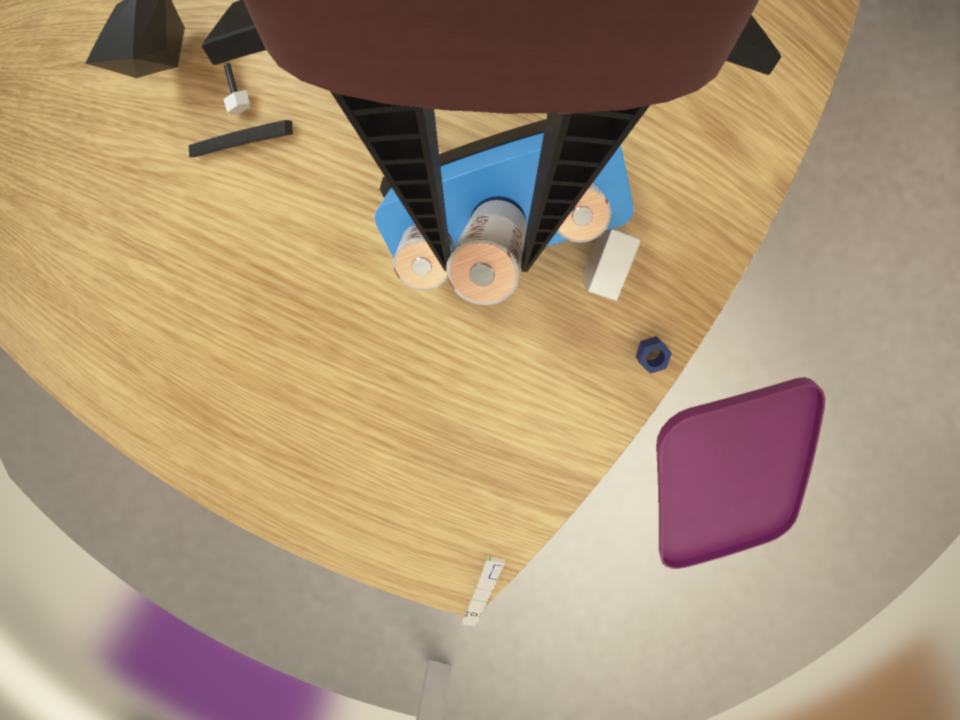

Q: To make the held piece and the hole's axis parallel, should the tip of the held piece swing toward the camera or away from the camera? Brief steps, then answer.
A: Tip at [498, 226]
50 mm back along its center line: [482, 273]
If it were straight, that would be at [503, 280]
The difference has a component of 7.9 px toward the camera
At about 2.46 px/mm, that's 7.9 / 2.46 = 3.2 mm
Its tail end leans asin(3.2 / 50) = 4° that way, so its tip points away from the camera
=> Toward
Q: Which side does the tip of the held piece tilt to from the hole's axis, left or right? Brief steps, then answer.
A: Tip at [498, 226]
50 mm back along its center line: [482, 273]
If it were straight, that would be at [503, 280]
The difference has a component of 20.7 px left
At about 2.84 px/mm, that's 20.7 / 2.84 = 7.3 mm
Its tail end leans asin(7.3 / 50) = 8° that way, so its tip points right
=> Right
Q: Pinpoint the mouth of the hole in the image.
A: [498, 222]
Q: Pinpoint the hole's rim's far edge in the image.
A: [500, 247]
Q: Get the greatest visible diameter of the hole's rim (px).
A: 56 px
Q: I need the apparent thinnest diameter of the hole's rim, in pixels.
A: 51 px
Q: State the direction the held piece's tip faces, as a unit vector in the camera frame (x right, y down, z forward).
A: [0.15, -0.62, 0.77]
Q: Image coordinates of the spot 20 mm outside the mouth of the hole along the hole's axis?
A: [499, 239]
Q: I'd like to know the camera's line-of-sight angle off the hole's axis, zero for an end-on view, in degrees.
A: 22 deg
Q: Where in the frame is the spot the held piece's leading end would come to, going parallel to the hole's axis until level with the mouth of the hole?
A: [497, 222]
